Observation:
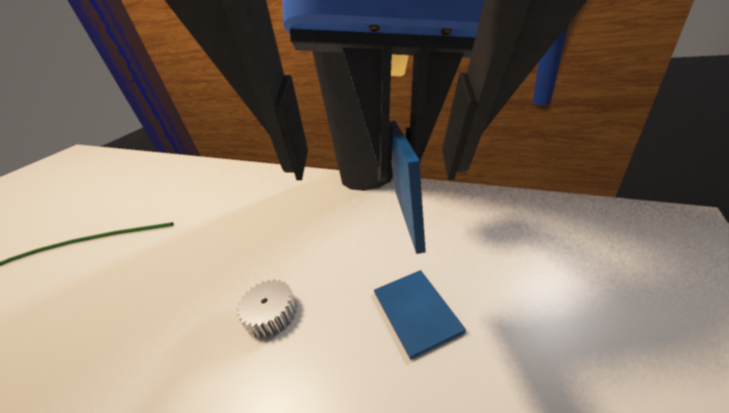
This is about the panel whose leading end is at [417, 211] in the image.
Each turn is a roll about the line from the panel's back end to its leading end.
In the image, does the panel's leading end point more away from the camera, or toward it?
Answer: Toward
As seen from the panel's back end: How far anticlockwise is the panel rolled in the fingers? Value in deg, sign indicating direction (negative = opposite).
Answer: -11
